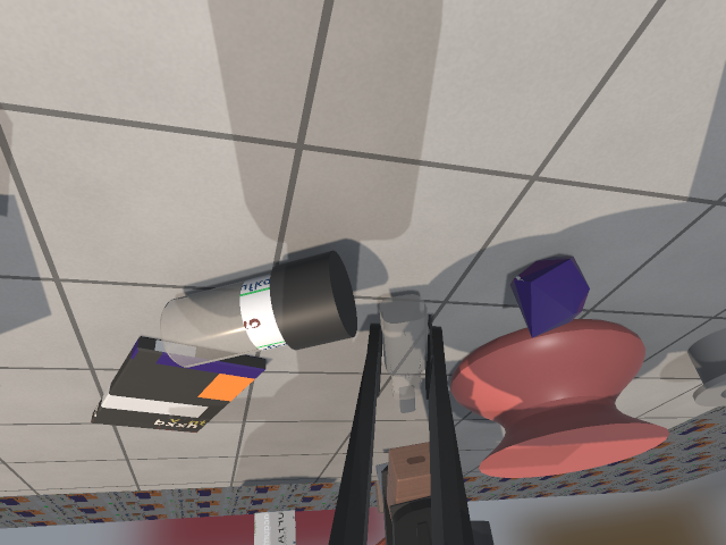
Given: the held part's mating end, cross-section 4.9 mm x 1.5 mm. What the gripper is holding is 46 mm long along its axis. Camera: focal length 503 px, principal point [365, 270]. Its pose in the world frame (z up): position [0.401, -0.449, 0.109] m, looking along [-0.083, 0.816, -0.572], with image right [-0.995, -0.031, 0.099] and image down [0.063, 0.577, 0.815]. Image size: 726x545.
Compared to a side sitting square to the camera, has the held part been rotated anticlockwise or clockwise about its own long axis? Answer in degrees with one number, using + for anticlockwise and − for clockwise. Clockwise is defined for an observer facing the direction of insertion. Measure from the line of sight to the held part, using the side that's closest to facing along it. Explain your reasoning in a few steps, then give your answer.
Across its tip, its midline runs from [400, 412] to [415, 409]
Square to the camera, that would run from [400, 410] to [415, 410]
So it's rolled about 10° anticlockwise
=> 10
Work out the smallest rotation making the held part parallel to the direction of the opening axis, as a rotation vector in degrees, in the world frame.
[3, 2, -5]
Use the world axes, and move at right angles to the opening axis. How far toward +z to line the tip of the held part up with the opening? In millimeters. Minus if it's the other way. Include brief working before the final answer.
Move to the right ≈ 3.8 mm, along [-0.97, -0.08, 0.24]
Move away from the viewer ≈ -15.5 mm, along [-0.25, 0.30, -0.92]
z: 3.8 × 0.24 + -15.5 × -0.92 = 15.2 mm
=> 15.2
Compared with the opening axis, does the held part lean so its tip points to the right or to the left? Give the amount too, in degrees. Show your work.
Tip at [407, 410]
30 mm back along its center line: [404, 348]
If it were straight, that would be at [413, 343]
The difference has a component of 7.8 px to the left
At about 3.56 px/mm, that's 7.8 / 3.56 = 2.2 mm
Its tail end leans asin(2.2 / 30) = 4° that way, so its tip points to the right
=> 4 degrees right
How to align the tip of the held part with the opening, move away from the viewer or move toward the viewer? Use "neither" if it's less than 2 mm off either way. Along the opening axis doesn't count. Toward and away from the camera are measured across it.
toward
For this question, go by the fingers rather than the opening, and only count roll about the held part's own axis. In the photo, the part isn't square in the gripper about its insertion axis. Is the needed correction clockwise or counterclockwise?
Clockwise
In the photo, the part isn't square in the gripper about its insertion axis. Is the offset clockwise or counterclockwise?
Counterclockwise
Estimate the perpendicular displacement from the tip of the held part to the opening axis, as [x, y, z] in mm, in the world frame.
[0.2, -4.9, 15.2]
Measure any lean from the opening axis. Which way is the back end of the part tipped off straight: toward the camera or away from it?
The back end is tipped toward the camera.
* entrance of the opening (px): [416, 460]
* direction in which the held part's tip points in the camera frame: [0.08, 0.76, 0.64]
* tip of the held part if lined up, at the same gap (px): [416, 455]
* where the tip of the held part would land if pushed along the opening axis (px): [407, 415]
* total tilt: 6 degrees
